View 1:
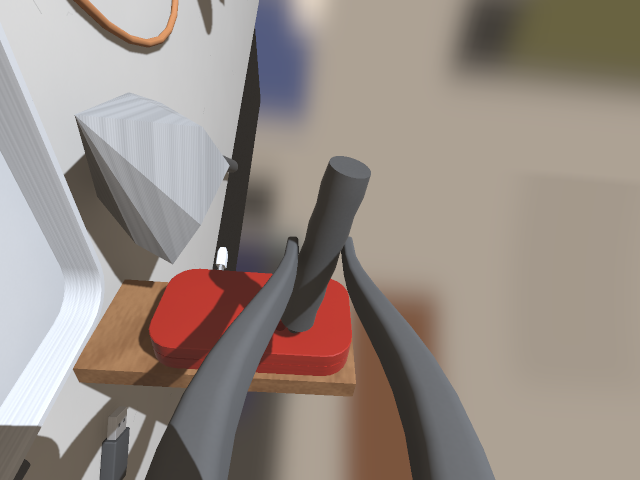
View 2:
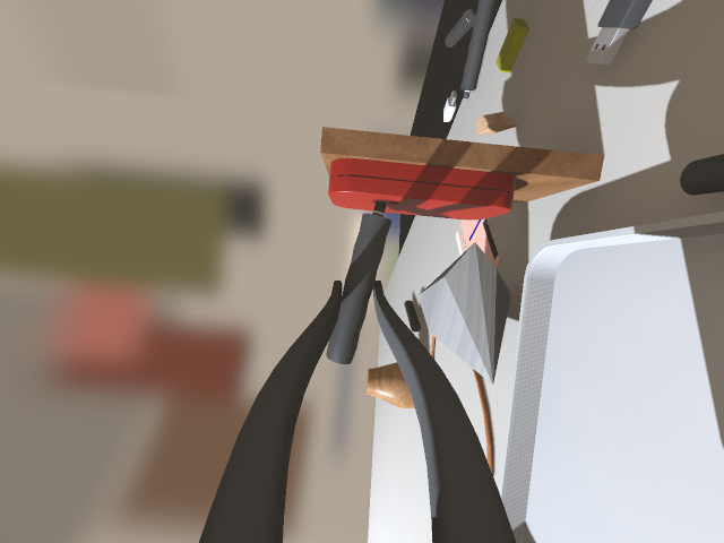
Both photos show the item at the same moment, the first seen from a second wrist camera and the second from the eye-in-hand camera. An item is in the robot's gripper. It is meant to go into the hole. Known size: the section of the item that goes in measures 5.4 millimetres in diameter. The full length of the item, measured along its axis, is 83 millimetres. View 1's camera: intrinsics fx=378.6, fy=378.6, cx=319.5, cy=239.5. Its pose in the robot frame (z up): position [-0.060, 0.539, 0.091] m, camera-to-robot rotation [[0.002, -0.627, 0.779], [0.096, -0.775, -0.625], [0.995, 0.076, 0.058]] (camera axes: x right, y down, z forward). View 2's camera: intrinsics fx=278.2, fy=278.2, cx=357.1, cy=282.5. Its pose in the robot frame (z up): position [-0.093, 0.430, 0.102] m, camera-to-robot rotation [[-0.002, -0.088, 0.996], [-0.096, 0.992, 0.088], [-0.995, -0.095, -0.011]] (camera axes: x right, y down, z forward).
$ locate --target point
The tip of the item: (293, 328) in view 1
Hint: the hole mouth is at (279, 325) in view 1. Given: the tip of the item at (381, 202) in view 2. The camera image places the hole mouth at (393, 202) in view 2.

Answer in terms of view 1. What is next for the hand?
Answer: Tilt the item's tail end 10 degrees left, pivoting on its tip. Move the item 6.1 mm left and 1.8 mm away from the camera. Then guide it straight in.
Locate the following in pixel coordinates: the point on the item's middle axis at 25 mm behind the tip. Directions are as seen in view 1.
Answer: (306, 290)
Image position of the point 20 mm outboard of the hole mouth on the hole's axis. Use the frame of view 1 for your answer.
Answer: (281, 294)
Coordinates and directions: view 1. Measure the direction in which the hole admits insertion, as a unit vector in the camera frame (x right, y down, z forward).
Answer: [-0.10, 0.79, 0.61]
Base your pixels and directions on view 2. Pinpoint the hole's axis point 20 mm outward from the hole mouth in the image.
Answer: (389, 243)
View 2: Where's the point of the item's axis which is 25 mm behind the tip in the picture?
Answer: (368, 251)
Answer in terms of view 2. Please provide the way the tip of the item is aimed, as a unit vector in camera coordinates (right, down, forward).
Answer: [0.26, -0.96, -0.10]
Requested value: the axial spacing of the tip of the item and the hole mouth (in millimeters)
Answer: 0.6
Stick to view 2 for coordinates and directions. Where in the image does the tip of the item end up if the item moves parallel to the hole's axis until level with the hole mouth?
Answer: (381, 201)
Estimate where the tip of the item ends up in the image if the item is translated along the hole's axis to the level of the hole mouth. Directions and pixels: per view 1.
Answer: (293, 329)
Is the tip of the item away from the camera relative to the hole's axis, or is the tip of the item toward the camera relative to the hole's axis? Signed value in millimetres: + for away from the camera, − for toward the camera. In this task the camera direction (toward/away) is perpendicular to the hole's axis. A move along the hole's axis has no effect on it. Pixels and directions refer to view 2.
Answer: -2.2
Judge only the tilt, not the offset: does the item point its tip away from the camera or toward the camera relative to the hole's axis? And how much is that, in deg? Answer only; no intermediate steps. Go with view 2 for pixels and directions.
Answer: 1 degree away
